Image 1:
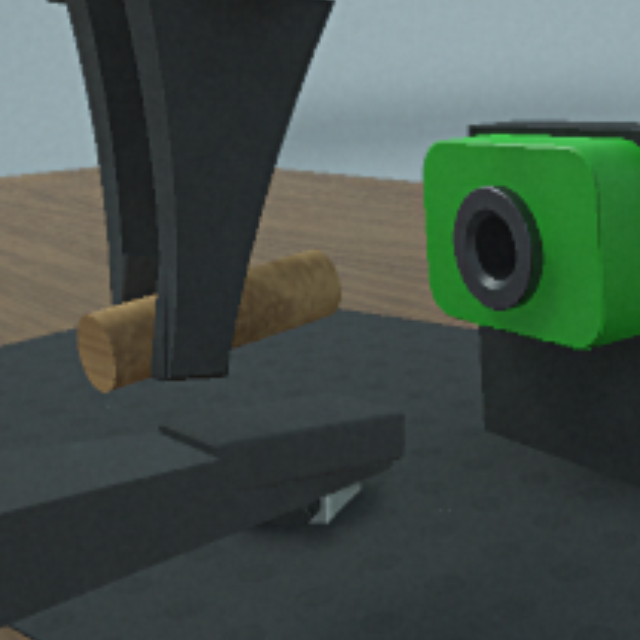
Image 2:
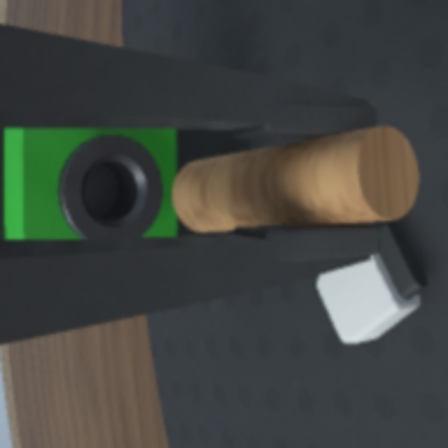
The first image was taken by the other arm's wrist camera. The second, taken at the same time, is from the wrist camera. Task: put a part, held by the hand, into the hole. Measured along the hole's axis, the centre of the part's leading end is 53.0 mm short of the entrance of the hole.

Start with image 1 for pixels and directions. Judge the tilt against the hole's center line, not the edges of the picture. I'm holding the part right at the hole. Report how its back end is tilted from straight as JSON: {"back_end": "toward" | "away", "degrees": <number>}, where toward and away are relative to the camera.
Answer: {"back_end": "toward", "degrees": 4}

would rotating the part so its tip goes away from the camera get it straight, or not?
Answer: no

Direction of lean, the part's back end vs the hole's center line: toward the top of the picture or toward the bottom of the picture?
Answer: down

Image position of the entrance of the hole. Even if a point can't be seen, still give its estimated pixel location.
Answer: (490, 249)

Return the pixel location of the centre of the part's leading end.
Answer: (319, 282)

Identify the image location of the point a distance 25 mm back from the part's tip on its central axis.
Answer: (230, 310)

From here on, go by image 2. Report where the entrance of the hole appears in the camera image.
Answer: (114, 190)

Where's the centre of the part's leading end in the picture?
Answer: (202, 196)

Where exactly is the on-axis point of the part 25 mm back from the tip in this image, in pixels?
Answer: (270, 187)

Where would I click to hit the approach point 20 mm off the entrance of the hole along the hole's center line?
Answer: (142, 192)

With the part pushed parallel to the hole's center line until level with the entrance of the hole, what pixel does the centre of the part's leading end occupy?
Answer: (115, 191)

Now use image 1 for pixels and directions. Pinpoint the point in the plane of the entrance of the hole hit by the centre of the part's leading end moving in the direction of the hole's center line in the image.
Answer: (489, 250)
